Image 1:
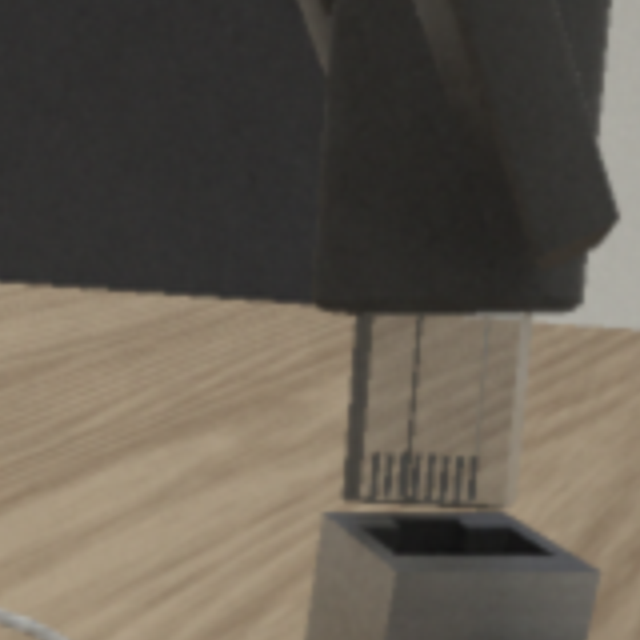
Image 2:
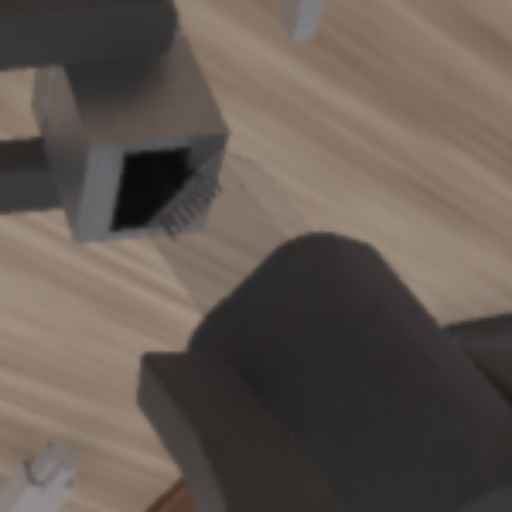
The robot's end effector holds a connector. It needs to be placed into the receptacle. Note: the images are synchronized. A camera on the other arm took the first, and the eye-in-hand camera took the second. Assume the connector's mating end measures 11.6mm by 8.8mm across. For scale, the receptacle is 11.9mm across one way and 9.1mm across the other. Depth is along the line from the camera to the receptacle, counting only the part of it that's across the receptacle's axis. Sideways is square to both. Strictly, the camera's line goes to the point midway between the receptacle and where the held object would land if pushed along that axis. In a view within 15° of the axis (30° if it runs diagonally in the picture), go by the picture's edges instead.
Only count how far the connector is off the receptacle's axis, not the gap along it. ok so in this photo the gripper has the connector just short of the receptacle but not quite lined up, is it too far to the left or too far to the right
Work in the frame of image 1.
too far to the left
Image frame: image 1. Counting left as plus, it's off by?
2.2 mm
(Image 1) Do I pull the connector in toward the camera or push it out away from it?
Pull it in toward the camera, 4.4 mm.
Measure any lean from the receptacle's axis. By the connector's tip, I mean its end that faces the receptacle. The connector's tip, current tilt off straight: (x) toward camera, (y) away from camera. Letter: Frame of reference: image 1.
x
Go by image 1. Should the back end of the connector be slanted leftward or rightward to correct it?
It should be slanted rightward.
